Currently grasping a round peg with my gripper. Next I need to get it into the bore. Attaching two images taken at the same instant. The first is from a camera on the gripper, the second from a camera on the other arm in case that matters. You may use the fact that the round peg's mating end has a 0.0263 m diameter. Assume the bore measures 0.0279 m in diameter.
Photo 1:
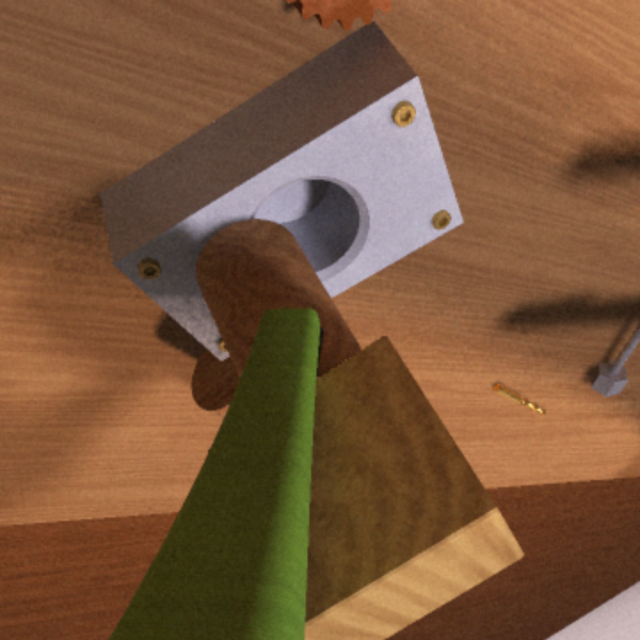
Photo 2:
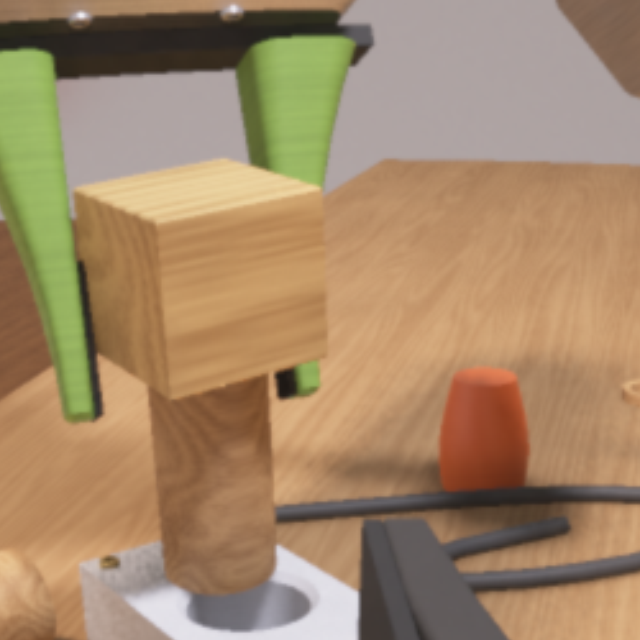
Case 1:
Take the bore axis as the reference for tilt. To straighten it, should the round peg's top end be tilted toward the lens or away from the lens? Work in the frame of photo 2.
Away from the lens, 5.8 degrees.

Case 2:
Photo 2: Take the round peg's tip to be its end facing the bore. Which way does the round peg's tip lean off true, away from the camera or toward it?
Away

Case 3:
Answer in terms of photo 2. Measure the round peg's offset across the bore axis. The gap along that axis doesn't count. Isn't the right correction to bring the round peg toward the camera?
Yes

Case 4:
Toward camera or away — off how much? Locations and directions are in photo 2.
15.5 mm away from the camera.
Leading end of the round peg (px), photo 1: x=249, y=265
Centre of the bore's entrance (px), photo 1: x=309, y=235
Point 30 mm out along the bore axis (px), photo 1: x=348, y=319
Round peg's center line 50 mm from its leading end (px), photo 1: x=330, y=420
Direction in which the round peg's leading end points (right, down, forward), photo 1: [-0.43, -0.76, 0.48]
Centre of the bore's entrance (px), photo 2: x=247, y=598
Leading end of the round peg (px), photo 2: x=220, y=565
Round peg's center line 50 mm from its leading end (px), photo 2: x=206, y=364
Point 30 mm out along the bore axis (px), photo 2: x=241, y=472
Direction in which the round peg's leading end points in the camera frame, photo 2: [0.06, 0.89, 0.46]
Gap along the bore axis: 1.5 mm
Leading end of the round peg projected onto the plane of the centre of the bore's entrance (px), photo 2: x=221, y=571
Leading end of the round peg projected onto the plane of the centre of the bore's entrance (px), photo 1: x=247, y=261

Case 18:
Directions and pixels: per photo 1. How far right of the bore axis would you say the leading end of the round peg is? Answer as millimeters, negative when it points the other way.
-16.5

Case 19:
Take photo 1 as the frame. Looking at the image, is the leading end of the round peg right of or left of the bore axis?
Left

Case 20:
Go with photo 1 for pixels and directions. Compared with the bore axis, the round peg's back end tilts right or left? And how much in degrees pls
Right, 5.3°

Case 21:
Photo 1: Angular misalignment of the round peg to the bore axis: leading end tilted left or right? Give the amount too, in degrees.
Left, 5.3°
